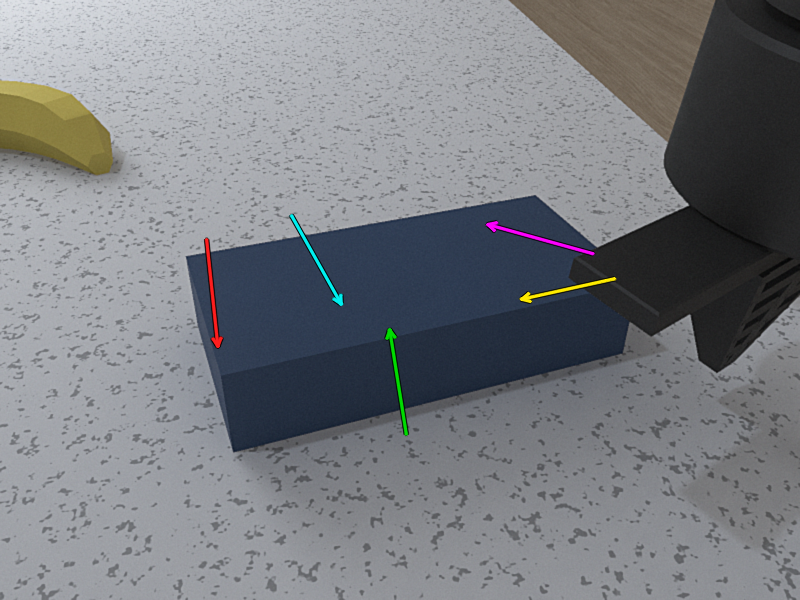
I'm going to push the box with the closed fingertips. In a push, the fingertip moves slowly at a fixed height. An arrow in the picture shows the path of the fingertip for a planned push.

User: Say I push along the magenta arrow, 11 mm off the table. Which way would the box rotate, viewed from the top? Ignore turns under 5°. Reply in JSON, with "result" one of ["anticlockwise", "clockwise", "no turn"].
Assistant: {"result": "anticlockwise"}
